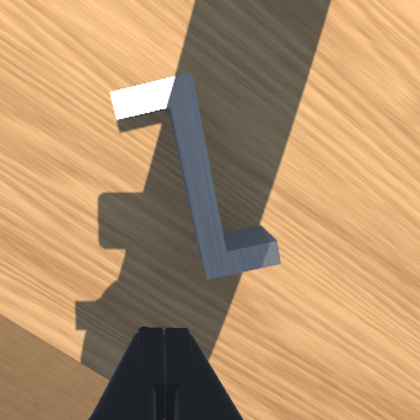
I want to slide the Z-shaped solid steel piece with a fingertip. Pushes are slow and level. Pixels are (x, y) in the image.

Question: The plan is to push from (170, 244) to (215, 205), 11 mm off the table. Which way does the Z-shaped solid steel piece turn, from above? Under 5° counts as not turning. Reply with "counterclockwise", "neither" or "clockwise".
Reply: counterclockwise
